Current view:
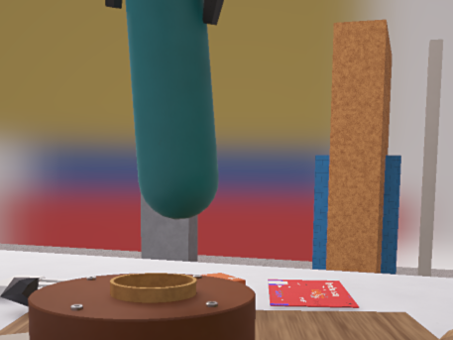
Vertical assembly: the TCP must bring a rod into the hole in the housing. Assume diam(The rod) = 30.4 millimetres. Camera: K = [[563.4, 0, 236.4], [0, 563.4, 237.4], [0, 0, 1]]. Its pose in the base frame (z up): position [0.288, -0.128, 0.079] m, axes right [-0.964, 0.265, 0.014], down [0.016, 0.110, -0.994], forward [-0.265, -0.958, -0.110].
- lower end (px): (181, 218)
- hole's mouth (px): (153, 279)
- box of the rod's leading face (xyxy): [173, 217, 189, 219]
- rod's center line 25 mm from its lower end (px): (176, 153)
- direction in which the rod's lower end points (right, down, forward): [0.08, 1.00, -0.03]
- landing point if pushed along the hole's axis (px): (181, 282)
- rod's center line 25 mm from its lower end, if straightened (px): (181, 151)
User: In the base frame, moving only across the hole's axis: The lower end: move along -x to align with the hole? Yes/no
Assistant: no
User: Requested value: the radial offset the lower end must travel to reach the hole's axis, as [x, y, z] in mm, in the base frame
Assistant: [9.8, -6.7, 0.0]
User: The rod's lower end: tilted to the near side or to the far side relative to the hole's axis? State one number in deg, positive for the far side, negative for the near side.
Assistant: -8
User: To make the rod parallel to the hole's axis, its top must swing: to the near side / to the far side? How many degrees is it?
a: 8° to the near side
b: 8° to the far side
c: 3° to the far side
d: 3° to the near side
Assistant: a
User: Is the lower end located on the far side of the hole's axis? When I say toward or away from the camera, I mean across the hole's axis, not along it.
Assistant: no
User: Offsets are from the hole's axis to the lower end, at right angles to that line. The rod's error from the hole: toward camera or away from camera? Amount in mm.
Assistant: Toward camera, 5 mm.
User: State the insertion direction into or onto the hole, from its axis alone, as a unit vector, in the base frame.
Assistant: [0.00, 0.00, -1.00]
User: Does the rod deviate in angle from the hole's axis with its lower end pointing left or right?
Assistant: right
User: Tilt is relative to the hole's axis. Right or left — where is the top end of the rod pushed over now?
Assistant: It is pushed over to the left.
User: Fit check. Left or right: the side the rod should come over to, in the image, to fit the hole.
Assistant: Left
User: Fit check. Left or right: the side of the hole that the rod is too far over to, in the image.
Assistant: Right
